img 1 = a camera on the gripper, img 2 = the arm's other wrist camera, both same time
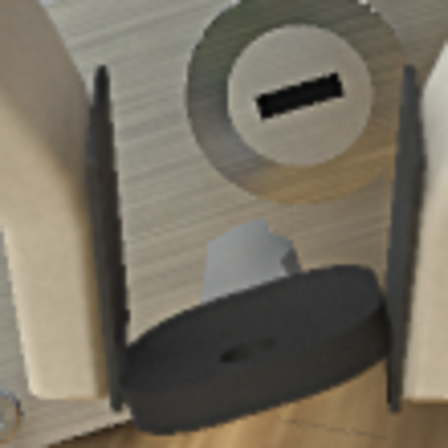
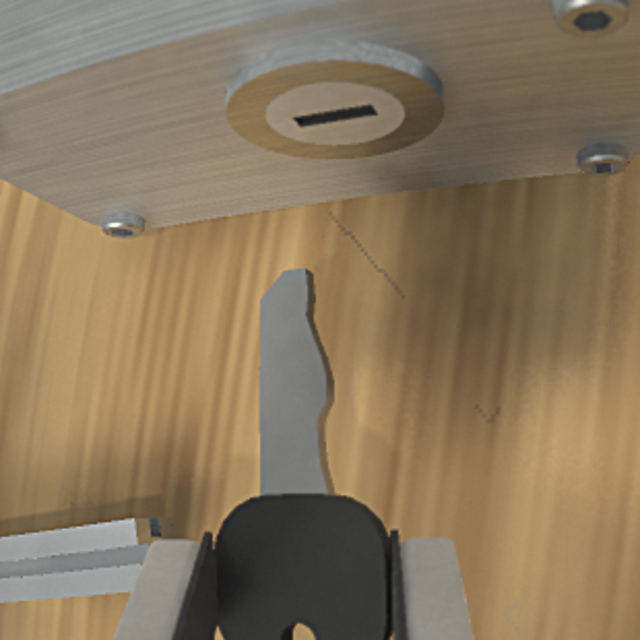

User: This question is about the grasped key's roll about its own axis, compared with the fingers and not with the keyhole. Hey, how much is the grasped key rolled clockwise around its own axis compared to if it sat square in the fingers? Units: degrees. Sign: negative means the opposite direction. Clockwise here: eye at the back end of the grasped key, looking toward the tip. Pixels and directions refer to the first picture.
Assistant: -19
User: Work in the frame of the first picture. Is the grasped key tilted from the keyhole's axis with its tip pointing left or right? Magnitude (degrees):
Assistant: 0 deg
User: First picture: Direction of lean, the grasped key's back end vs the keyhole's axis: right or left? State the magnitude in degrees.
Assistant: 0 deg
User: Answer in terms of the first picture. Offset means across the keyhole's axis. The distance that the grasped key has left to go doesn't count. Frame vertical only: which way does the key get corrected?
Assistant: Toward the top
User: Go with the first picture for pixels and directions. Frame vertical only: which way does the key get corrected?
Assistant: Toward the top
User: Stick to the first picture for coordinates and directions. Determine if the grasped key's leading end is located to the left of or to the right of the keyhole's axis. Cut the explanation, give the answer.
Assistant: Left
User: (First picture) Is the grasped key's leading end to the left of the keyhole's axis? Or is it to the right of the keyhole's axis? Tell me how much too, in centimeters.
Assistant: Left, 0.44 cm
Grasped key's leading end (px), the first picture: (255, 232)
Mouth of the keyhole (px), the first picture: (299, 95)
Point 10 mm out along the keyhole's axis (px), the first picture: (303, 112)
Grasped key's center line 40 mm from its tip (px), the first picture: (255, 371)
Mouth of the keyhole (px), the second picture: (335, 115)
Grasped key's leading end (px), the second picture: (298, 271)
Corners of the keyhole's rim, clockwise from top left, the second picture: (291, 117), (371, 103), (378, 114), (300, 127)
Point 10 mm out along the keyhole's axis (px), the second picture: (335, 205)
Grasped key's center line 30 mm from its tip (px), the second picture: (301, 547)
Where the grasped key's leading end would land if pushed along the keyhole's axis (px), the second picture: (299, 158)
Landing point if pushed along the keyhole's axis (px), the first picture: (254, 199)
